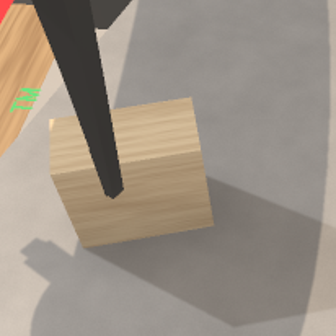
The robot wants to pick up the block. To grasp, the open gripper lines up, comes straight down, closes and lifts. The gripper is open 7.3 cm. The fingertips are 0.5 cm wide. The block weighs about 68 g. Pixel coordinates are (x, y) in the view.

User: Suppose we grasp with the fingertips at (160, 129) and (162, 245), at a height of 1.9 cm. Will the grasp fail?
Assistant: No.
